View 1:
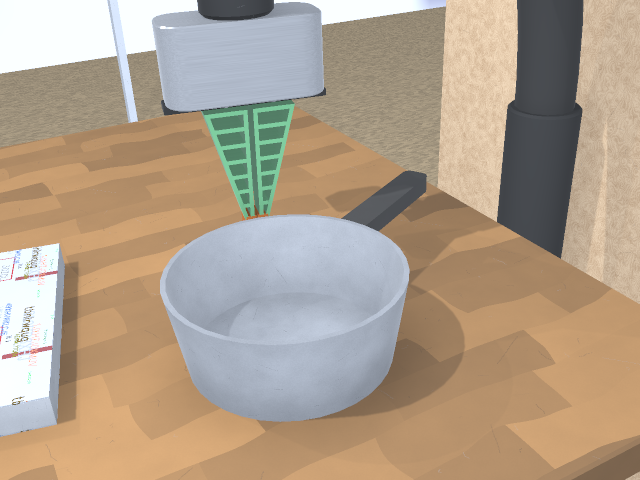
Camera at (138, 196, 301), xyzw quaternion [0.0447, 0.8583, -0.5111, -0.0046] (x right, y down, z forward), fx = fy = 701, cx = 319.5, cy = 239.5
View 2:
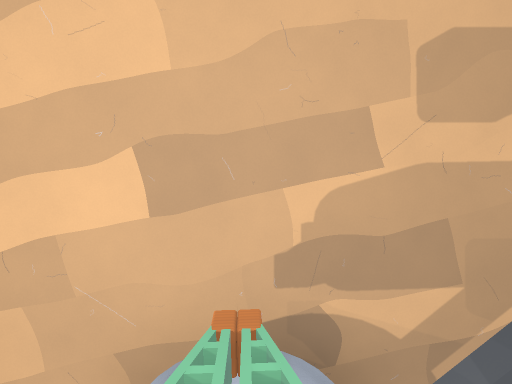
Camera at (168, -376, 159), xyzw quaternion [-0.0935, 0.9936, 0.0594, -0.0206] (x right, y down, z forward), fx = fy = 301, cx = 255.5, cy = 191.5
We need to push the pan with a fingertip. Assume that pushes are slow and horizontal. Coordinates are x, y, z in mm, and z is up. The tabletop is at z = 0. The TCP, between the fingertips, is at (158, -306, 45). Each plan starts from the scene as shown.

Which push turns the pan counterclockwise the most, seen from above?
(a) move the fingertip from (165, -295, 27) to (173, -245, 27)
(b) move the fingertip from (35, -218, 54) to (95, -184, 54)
(a)

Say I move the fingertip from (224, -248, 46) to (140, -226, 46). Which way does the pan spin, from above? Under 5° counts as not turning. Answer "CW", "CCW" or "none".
CW

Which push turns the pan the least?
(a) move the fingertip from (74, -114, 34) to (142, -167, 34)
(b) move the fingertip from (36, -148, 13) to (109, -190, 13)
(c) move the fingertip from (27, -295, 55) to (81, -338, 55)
(b)

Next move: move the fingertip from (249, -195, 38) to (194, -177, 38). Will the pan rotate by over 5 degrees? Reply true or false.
true

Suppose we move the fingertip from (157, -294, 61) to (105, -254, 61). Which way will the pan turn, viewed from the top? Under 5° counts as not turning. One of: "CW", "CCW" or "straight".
CW

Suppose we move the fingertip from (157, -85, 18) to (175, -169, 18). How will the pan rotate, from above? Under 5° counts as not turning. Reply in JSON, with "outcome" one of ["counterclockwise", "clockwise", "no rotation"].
{"outcome": "clockwise"}
